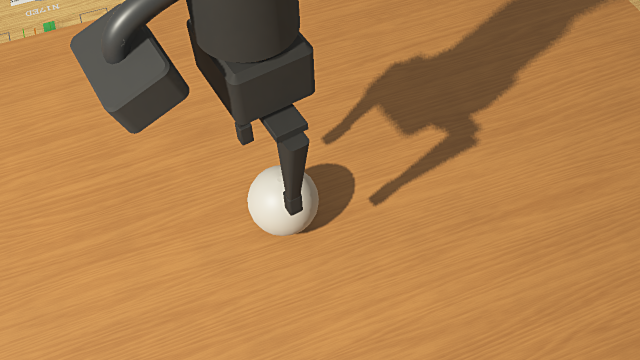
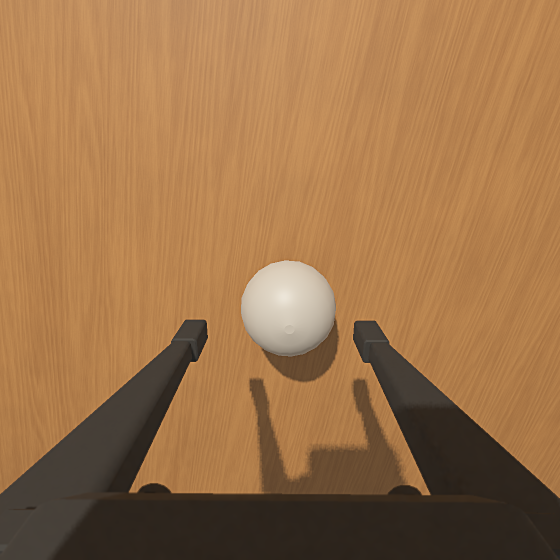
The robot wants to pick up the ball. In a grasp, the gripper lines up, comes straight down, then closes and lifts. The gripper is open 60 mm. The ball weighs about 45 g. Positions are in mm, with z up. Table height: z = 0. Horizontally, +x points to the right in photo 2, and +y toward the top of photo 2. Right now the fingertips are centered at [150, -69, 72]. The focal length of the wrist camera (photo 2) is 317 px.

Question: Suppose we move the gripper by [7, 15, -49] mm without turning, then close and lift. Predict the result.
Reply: A finger catches its edge, and pushes it aside.
